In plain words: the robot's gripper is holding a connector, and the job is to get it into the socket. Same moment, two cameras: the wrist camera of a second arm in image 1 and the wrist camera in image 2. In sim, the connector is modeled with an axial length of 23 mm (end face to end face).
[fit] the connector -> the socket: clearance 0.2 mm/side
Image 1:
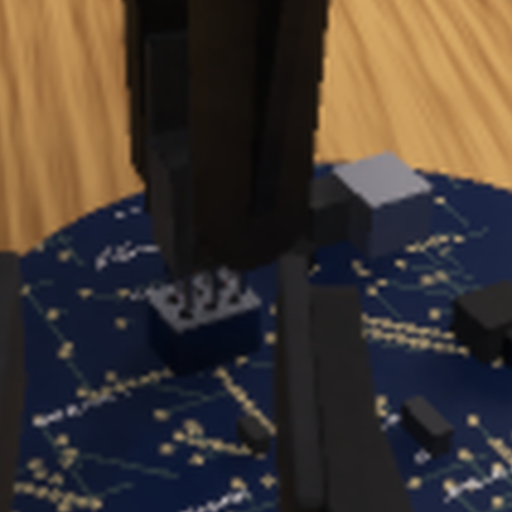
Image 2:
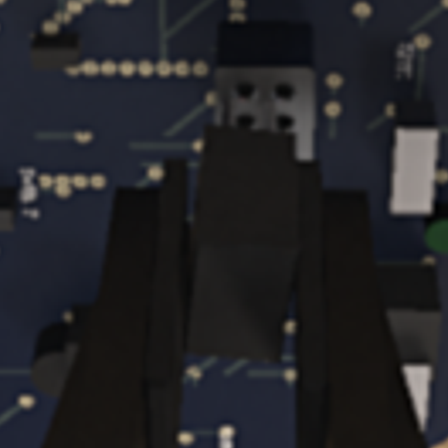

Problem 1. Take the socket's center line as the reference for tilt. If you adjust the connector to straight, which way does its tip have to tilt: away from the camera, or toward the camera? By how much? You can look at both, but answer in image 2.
Toward the camera, 4 degrees

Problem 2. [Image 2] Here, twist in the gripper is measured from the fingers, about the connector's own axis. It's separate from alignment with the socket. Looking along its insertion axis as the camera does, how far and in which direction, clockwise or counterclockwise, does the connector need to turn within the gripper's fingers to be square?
It needs to turn 6° counterclockwise in the fingers.

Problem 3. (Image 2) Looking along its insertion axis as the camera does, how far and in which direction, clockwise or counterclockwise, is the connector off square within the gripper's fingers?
It's 6° clockwise off square in the fingers.

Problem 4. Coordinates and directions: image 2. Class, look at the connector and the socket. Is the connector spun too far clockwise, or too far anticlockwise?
clockwise

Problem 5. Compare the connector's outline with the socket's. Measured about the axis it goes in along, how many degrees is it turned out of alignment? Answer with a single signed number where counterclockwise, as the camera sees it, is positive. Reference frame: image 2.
-6 degrees

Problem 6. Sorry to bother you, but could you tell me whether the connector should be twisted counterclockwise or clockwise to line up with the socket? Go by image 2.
Counterclockwise

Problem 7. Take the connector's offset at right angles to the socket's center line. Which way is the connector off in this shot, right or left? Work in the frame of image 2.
It's off to the left.

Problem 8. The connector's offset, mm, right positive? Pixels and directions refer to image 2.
-1.8 mm

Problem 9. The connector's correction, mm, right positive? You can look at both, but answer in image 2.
1.8 mm
